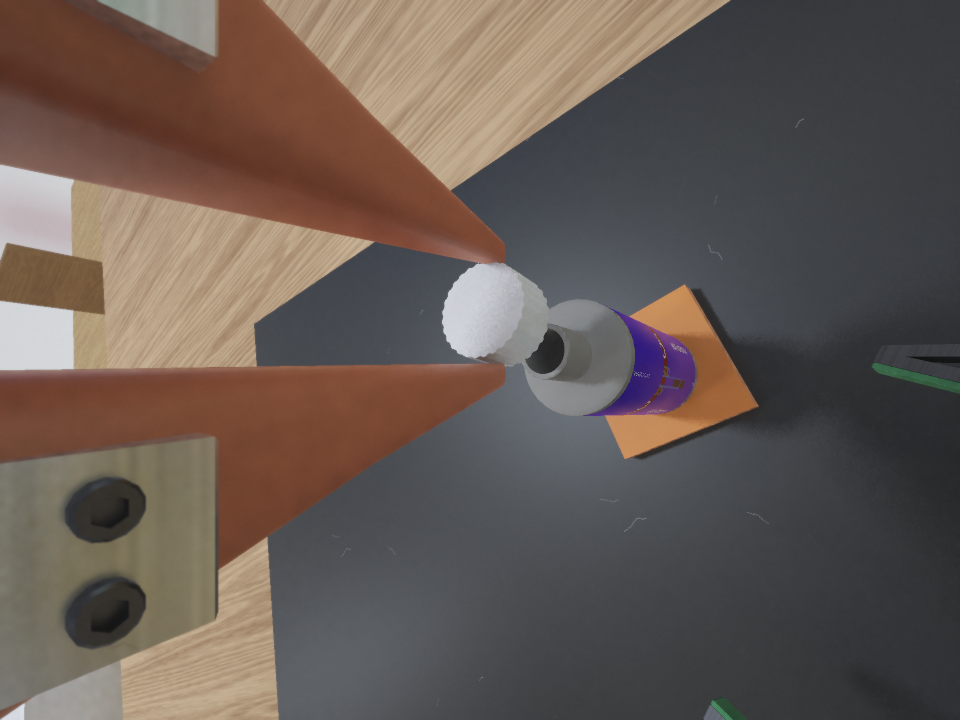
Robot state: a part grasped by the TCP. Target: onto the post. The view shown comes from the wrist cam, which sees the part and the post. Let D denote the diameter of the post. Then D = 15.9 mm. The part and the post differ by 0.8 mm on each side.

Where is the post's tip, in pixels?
[543, 350]

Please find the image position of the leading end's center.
[507, 322]

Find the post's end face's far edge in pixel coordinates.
[520, 345]

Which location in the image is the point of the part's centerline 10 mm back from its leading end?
[485, 311]

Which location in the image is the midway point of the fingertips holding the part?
[498, 314]

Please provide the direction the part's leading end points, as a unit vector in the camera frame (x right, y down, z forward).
[0.58, 0.20, 0.79]

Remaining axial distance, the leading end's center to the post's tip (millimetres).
18.4 mm

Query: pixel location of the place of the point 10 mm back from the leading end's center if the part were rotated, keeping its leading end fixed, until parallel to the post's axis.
[483, 315]

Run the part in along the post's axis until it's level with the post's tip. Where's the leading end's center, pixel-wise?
[544, 332]

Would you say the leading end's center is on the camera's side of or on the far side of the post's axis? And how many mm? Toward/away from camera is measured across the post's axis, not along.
far side, 1.2 mm
